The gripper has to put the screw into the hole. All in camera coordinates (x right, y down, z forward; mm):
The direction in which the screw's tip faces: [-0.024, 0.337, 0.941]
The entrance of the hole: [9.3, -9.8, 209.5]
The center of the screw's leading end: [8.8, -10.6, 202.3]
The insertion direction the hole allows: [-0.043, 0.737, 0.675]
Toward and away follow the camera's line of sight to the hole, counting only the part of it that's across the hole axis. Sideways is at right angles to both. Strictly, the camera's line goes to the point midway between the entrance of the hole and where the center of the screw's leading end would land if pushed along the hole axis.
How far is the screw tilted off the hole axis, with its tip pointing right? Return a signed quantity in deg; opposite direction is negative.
-2
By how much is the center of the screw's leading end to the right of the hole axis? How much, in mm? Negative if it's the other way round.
-0.4
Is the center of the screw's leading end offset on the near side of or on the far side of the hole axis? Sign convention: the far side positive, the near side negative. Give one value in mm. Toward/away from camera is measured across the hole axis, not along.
-4.9
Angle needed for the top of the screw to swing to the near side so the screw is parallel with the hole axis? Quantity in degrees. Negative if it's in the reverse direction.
-28
